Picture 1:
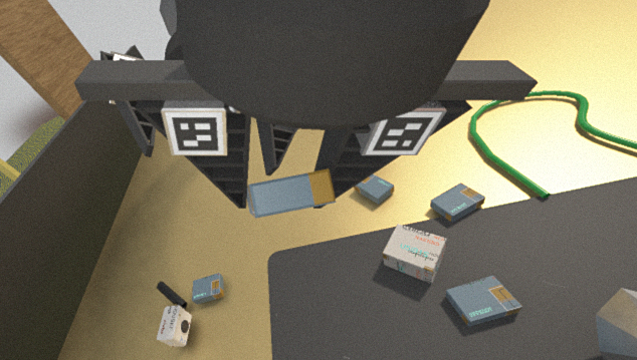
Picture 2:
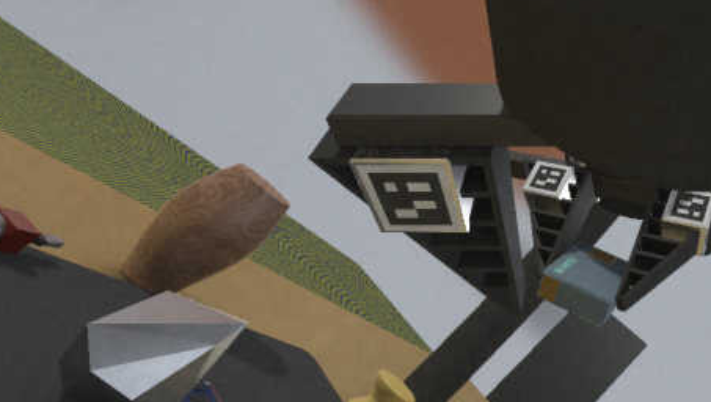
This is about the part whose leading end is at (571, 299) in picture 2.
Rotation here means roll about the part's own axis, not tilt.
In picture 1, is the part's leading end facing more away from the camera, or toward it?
away
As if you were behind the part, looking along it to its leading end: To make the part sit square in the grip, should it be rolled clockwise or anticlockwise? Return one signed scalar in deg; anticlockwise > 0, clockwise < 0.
-11
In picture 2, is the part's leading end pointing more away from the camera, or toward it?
toward
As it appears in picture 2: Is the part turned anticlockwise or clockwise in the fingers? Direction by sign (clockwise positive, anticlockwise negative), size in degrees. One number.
11
